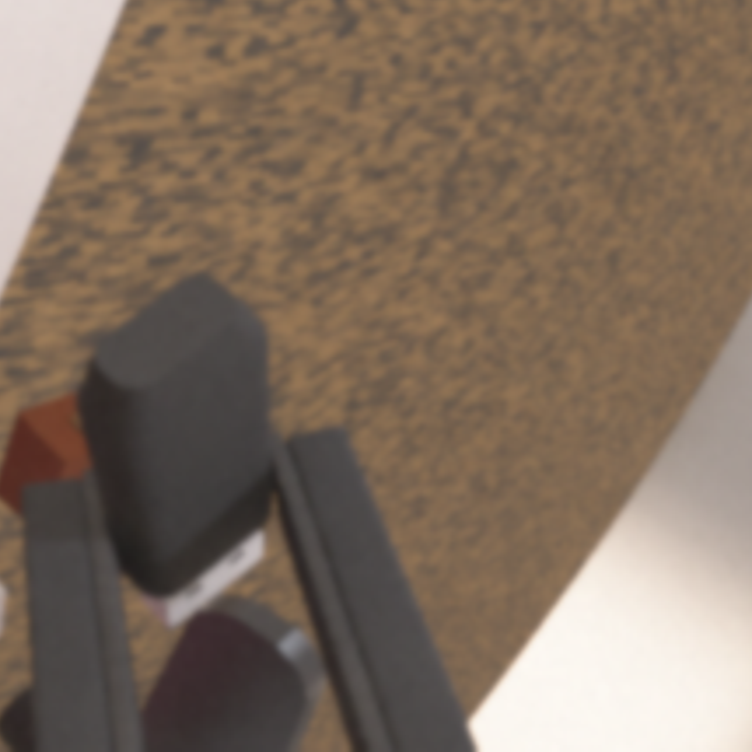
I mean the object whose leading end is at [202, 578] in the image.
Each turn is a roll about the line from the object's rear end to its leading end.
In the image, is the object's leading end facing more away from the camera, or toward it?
away
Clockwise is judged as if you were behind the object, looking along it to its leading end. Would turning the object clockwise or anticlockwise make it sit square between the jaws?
clockwise
